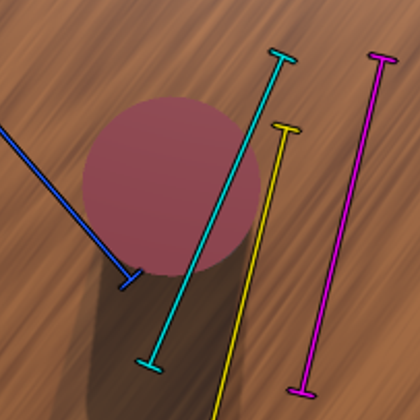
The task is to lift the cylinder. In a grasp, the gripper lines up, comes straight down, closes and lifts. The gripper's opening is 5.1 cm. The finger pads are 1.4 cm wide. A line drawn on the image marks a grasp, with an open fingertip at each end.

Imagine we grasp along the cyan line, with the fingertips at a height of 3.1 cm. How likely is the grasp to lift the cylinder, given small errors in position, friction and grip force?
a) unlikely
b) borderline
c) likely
c
